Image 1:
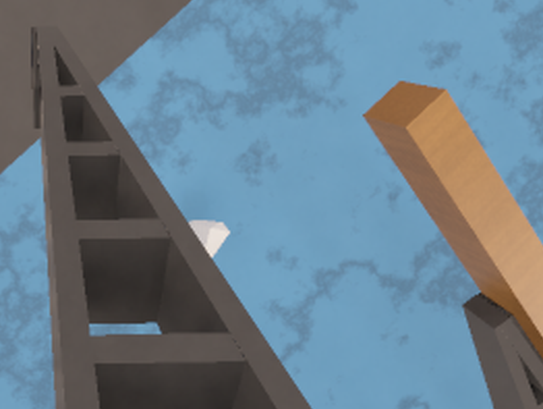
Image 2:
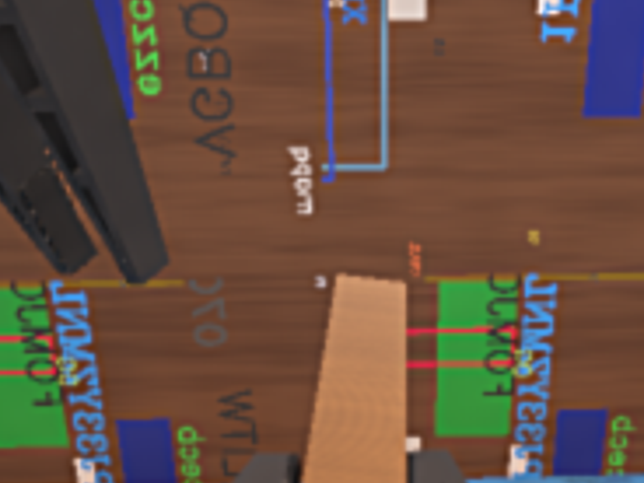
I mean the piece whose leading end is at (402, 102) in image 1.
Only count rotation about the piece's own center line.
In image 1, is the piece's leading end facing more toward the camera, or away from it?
toward
